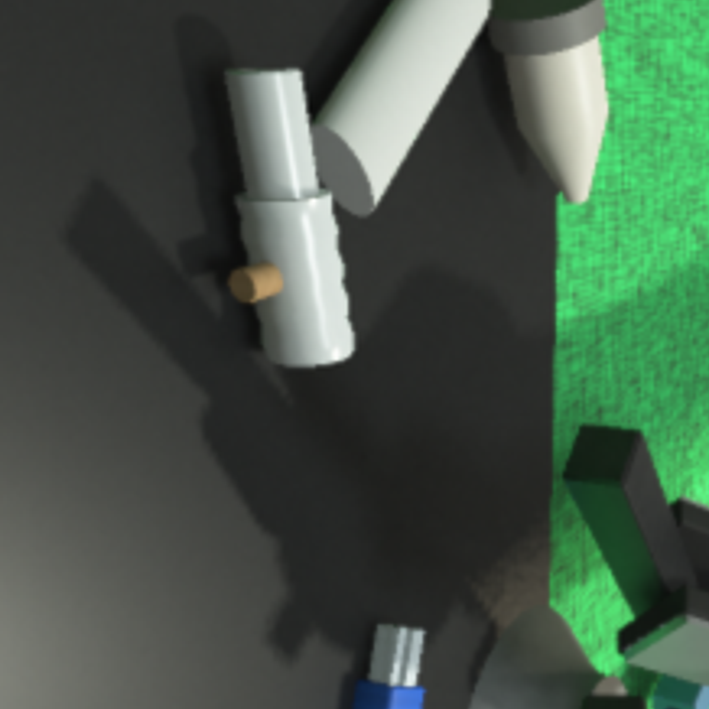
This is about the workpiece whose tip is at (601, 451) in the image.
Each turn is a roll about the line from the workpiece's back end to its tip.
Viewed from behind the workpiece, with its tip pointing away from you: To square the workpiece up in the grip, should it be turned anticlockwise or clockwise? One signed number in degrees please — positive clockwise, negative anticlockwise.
19

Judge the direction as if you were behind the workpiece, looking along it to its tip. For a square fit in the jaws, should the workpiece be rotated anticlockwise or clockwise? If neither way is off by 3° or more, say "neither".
clockwise

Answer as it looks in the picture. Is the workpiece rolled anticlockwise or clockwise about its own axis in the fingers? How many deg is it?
19° clockwise

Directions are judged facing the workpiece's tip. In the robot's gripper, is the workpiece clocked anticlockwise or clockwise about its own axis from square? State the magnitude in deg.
19° clockwise
